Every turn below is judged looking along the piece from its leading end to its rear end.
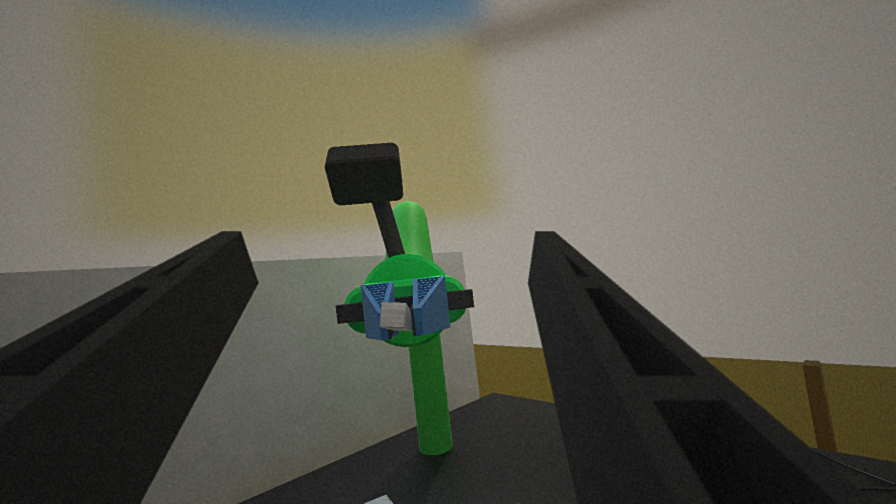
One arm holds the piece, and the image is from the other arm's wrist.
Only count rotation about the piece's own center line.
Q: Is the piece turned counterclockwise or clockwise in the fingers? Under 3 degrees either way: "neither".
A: Clockwise
